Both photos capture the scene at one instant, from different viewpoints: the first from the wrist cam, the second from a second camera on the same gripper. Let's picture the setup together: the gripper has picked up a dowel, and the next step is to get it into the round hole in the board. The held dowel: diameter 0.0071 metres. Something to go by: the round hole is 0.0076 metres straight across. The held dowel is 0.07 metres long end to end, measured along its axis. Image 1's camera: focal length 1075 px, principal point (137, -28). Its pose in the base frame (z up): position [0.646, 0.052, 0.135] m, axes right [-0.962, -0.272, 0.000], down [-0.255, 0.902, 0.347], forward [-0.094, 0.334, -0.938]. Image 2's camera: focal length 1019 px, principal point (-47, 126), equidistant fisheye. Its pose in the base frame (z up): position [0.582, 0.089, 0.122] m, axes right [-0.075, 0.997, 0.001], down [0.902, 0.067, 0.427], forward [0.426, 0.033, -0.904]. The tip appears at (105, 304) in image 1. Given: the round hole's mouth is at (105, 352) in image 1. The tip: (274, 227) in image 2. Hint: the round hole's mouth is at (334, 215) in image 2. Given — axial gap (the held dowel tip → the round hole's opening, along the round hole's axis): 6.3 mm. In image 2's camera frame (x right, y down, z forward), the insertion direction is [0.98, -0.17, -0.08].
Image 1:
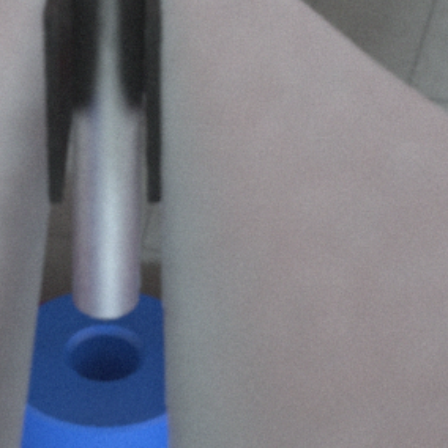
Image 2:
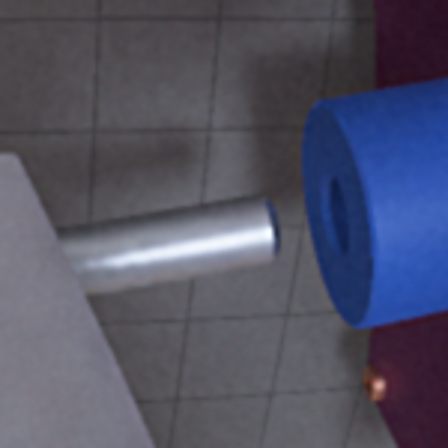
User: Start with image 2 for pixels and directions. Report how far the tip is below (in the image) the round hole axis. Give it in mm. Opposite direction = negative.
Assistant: 0.0
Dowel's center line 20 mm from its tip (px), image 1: (107, 140)
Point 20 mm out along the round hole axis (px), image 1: (106, 194)
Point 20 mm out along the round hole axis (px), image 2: (138, 251)
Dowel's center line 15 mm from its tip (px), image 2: (125, 253)
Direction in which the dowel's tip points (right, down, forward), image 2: [0.98, -0.16, -0.08]
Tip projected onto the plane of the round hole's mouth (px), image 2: (334, 215)
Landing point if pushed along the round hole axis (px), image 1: (105, 352)
